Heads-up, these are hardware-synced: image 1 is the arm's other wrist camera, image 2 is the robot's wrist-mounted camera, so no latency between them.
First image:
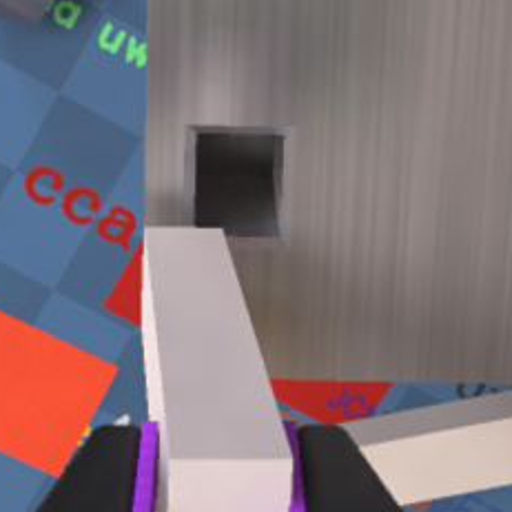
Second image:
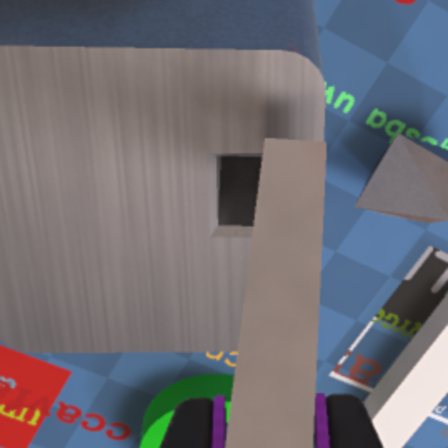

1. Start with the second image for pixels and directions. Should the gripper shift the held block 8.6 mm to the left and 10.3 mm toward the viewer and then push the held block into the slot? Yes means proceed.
No. That move goes the wrong way. Tilt the held block's rear end 5° to the right and 3° toward the viewer, pivoting on its tip. Shift the held block 8.6 mm to the left and 10.3 mm away from the viewer. Then guide it straight in.
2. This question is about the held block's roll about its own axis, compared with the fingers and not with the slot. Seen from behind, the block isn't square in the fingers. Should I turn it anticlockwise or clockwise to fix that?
anticlockwise
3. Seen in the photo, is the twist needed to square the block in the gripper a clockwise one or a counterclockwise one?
It's a counterclockwise twist.
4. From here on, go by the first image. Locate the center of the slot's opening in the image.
x=238, y=188
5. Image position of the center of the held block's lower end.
x=181, y=274
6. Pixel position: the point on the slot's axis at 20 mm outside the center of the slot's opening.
x=240, y=233
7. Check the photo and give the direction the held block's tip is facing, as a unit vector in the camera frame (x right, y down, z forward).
[-0.08, -0.20, 0.98]
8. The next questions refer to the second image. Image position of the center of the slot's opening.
x=250, y=196
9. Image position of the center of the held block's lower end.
x=294, y=172
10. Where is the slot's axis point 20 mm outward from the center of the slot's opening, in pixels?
x=250, y=254
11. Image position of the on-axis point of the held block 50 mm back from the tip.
x=278, y=359
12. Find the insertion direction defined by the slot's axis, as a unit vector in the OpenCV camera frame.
[-0.07, -0.62, 0.78]
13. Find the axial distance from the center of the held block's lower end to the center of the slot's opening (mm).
8.6 mm
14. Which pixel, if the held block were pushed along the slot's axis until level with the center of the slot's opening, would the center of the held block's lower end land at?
x=292, y=149
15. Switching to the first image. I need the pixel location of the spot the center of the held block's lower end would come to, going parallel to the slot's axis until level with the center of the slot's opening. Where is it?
x=183, y=254
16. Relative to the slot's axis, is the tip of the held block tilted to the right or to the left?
Left
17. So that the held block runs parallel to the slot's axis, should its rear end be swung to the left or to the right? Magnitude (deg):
Left, 5°
